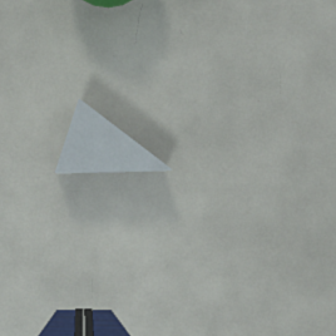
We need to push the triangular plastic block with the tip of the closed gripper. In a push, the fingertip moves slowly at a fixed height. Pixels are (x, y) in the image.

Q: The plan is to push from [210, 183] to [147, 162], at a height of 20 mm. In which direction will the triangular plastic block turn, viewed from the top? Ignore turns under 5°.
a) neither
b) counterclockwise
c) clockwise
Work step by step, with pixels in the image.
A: In the image, it goes mostly left.
The center of mass is at [101, 148].
The push's line passes through the center of mass.
Pushing left, through the center of mass, slides it with almost no turn.
Answer: a
